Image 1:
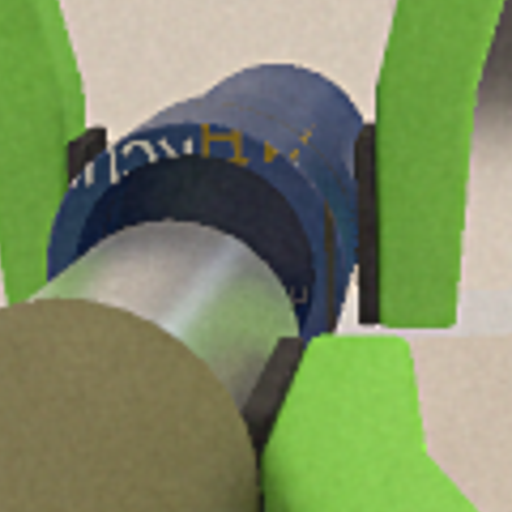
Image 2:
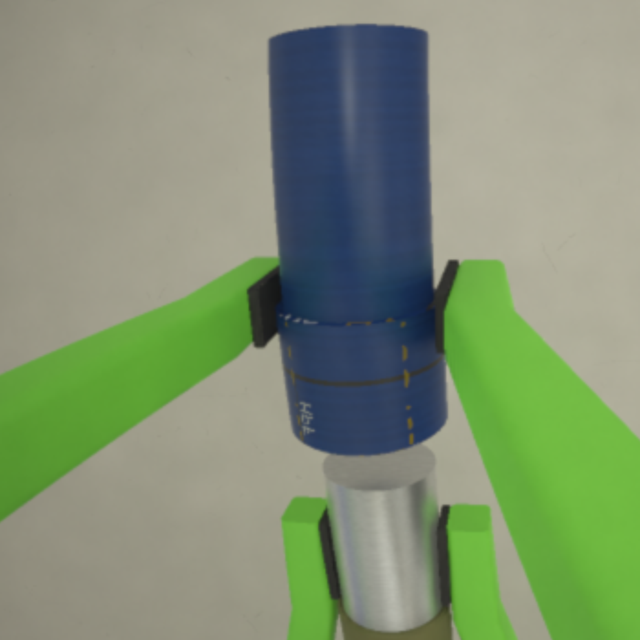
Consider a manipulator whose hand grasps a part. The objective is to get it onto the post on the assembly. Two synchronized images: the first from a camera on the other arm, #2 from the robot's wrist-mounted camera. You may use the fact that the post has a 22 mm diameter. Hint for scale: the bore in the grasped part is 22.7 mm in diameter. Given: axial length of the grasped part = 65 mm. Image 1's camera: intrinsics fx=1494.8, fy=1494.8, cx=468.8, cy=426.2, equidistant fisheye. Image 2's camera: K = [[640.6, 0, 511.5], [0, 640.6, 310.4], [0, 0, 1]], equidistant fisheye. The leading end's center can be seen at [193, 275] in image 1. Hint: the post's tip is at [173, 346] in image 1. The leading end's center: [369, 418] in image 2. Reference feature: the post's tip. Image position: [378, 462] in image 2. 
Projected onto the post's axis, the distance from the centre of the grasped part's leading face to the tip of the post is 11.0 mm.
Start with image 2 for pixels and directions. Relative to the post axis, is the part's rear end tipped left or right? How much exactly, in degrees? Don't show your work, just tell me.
Left, 1°
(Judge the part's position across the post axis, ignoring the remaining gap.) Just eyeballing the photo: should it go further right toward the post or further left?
It should go further right.
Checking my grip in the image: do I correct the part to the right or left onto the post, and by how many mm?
Right, 1.1 mm
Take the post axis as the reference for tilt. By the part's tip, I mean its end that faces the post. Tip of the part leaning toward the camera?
No
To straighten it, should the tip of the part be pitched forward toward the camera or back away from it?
The tip should be pitched forward toward the camera.
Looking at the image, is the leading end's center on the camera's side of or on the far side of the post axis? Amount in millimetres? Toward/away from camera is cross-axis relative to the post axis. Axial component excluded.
Camera's side, 3.8 mm
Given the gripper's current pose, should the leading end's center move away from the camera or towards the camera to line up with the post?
Away
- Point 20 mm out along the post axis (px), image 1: [212, 295]
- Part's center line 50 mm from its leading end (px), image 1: [261, 178]
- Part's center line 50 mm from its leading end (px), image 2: [350, 131]
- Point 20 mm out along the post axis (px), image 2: [371, 363]
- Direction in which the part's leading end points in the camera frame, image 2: [0.01, 0.96, 0.29]
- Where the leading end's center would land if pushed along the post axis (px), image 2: [374, 471]
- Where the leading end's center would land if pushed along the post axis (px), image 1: [170, 302]
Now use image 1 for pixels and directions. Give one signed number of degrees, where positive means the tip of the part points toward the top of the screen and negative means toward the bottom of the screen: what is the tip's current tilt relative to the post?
-2
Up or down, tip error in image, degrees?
Down 2°
